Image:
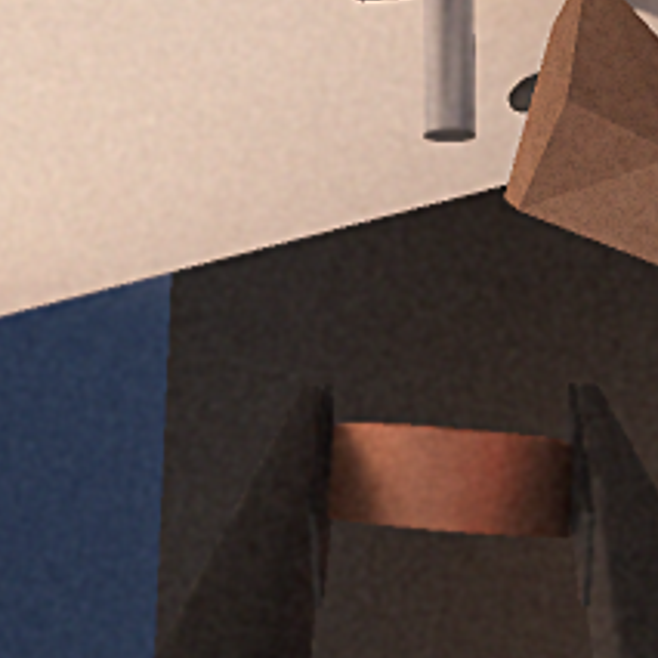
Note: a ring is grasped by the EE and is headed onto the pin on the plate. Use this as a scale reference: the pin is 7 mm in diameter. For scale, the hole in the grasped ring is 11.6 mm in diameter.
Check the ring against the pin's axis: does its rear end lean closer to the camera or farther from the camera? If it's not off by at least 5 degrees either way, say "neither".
neither

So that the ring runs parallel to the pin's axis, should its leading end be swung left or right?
left

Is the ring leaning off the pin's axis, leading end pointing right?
yes

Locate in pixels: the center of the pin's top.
(449, 135)

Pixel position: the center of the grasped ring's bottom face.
(454, 434)

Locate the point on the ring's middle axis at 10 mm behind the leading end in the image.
(448, 517)

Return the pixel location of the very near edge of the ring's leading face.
(454, 428)

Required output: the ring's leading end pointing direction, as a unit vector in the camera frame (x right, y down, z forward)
[0.08, -0.97, 0.24]

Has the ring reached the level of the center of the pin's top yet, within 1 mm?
no

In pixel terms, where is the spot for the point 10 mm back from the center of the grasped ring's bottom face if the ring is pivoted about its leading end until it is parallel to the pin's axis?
(455, 517)

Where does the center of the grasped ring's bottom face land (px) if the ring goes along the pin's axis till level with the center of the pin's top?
(451, 136)
